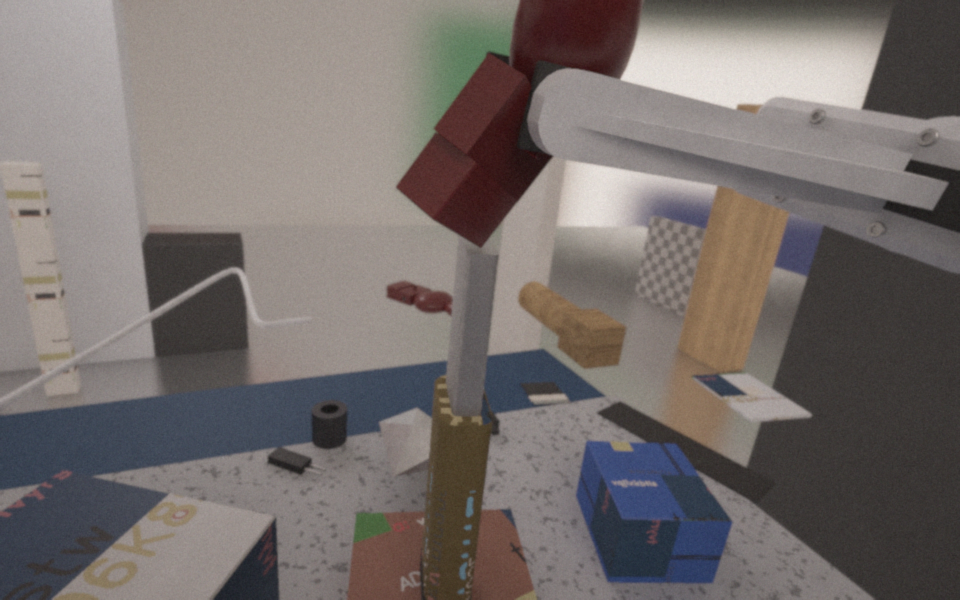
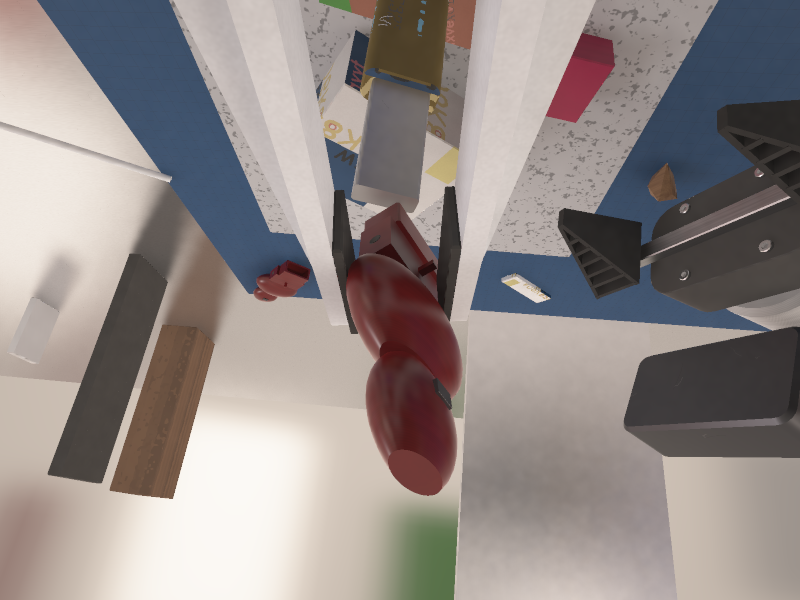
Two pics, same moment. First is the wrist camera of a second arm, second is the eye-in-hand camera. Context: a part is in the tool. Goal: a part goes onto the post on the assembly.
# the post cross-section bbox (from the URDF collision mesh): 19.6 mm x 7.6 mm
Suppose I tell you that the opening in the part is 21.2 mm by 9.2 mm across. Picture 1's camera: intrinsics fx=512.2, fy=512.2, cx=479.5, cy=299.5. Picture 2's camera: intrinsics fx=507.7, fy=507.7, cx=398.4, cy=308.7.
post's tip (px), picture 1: [477, 244]
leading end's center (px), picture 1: [441, 220]
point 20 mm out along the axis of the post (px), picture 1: [485, 160]
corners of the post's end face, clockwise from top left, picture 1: [457, 234], [486, 236], [499, 255], [467, 253]
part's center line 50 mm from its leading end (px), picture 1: [587, 27]
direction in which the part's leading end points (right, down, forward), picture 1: [-0.62, 0.77, 0.15]
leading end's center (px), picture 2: [402, 242]
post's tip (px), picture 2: [384, 199]
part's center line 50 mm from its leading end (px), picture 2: [407, 337]
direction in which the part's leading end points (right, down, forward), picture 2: [-0.02, -0.55, 0.84]
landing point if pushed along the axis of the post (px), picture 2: [404, 224]
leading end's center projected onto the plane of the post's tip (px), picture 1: [438, 250]
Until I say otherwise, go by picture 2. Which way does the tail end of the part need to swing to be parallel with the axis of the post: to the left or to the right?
left
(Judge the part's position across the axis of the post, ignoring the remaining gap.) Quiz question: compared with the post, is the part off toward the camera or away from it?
Away from it
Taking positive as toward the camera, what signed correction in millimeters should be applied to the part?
+11.5 mm
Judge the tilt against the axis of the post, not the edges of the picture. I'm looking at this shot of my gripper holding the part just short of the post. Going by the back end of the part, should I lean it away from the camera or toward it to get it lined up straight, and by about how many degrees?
Away from the camera, 33°
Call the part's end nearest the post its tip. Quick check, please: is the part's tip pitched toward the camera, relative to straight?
No
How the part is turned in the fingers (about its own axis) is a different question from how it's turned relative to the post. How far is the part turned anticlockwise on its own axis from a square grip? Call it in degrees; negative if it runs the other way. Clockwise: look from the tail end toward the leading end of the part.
30
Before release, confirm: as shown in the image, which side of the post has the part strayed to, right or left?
Right
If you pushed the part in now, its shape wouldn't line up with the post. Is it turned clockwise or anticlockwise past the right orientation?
It's turned clockwise past it.
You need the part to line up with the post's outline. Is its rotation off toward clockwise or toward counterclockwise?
It's off toward clockwise.
